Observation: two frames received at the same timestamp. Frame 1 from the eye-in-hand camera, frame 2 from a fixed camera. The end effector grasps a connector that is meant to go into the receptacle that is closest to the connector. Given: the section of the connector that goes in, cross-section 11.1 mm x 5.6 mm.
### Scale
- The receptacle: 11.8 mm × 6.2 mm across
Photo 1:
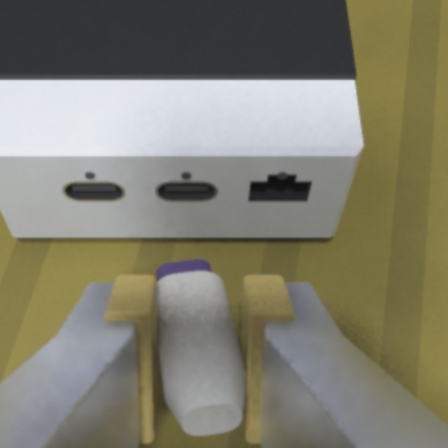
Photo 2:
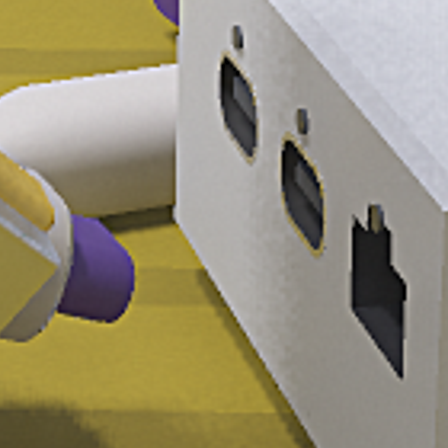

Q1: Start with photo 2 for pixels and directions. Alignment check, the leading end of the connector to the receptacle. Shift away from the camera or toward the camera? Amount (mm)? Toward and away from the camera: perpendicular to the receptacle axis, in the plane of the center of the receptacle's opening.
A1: Toward, 2.8 mm
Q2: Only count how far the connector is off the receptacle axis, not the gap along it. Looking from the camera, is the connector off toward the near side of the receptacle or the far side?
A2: Far side
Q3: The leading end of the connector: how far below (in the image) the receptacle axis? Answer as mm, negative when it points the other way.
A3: +4.8
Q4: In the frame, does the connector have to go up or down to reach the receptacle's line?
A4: It has to go up in the frame.
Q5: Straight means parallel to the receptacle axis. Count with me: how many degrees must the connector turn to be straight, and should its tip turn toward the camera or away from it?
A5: 16 degrees, toward the camera.
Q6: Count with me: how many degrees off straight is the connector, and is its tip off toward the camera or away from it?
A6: 16 degrees, away from the camera.
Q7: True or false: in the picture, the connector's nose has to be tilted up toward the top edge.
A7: True
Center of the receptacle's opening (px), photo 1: (186, 191)
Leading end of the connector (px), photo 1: (183, 270)
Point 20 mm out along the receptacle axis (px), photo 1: (185, 279)
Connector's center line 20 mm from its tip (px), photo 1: (197, 345)
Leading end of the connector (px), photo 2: (105, 271)
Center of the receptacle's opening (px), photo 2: (302, 193)
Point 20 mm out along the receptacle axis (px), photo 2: (45, 211)
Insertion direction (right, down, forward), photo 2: [0.99, -0.05, 0.15]
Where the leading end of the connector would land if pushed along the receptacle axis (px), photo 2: (298, 257)
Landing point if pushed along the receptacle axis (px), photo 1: (184, 206)
